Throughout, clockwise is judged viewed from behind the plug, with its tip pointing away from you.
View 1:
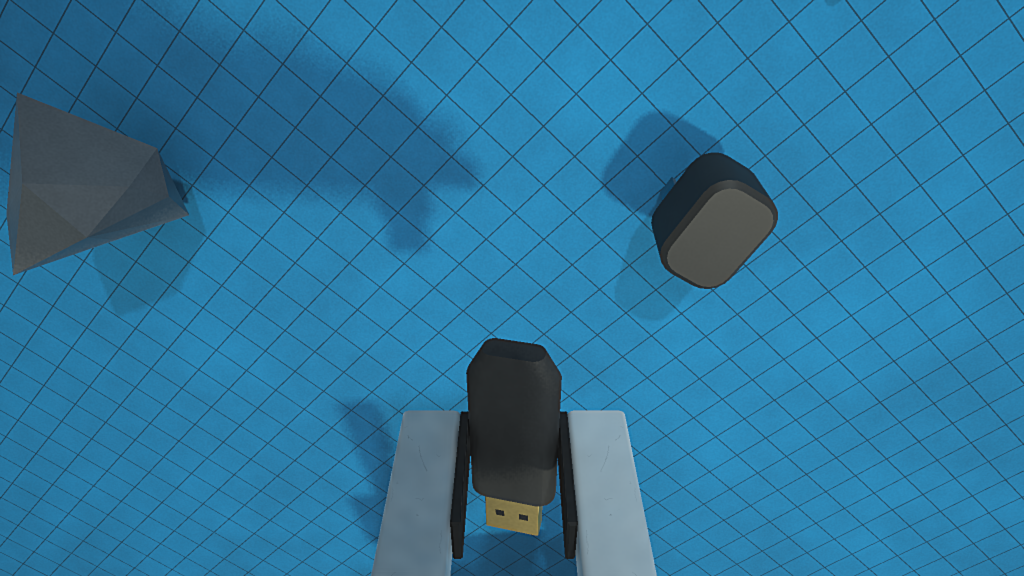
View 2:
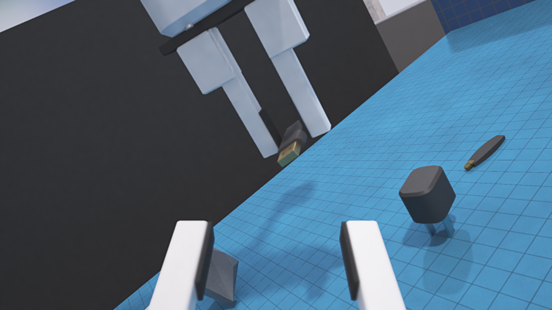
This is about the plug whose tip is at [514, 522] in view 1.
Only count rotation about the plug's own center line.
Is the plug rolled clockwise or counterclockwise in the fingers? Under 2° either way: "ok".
Clockwise

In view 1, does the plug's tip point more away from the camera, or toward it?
Away

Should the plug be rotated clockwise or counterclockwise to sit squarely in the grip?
Counterclockwise
